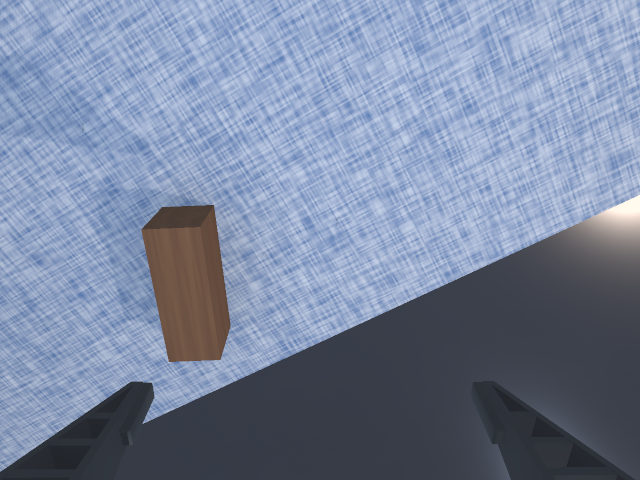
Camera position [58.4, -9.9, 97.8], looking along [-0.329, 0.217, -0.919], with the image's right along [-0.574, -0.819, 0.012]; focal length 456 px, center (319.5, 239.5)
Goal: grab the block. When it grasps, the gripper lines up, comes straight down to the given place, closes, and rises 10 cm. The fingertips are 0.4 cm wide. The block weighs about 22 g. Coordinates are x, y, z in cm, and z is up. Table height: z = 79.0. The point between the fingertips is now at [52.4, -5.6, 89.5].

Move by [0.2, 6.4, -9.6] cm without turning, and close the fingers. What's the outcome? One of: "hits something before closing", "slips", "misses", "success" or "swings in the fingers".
success
